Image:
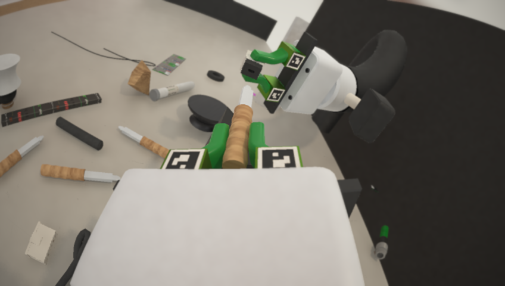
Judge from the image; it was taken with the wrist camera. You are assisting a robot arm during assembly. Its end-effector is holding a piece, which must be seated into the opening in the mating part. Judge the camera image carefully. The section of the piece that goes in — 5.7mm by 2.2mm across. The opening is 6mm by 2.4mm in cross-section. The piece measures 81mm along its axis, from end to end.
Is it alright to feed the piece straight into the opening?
Yes. It's lined up and straight, so guide it straight in.
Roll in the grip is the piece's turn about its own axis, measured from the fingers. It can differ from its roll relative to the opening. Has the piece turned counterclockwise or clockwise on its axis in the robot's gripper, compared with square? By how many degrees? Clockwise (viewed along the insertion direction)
Hard to tell from this view: somewhere between 42° clockwise and 3° clockwise. A closer look or another angle would help.
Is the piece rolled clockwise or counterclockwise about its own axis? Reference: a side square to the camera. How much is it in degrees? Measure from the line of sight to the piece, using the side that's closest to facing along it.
Unclear from this view: somewhere between 27° clockwise and 12° counterclockwise. I'd look again from closer, or from another side.
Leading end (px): [248, 86]
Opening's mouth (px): [251, 71]
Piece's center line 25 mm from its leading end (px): [245, 103]
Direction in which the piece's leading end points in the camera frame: [0.06, -0.65, 0.76]
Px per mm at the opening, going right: 1.2
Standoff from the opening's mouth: 30 mm
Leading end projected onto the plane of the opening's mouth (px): [251, 71]
